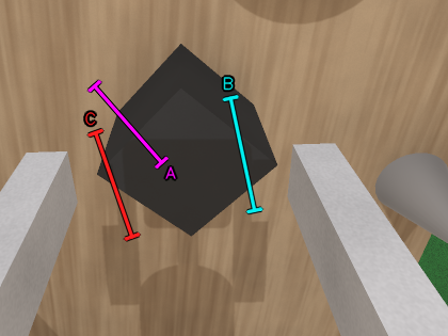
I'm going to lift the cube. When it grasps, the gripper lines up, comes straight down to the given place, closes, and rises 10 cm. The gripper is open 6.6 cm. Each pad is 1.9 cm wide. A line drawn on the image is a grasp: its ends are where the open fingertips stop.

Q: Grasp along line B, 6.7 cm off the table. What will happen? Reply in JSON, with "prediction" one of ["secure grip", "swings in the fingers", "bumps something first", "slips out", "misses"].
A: {"prediction": "misses"}
